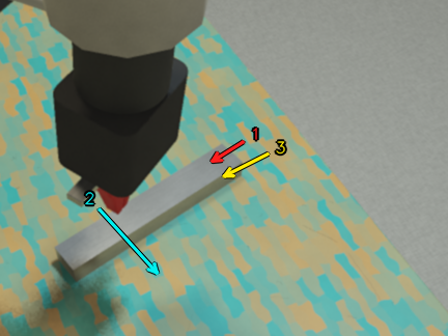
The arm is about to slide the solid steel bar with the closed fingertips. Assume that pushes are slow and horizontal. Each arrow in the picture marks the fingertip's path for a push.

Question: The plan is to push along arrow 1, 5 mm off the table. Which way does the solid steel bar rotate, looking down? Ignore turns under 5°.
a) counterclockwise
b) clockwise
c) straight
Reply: c
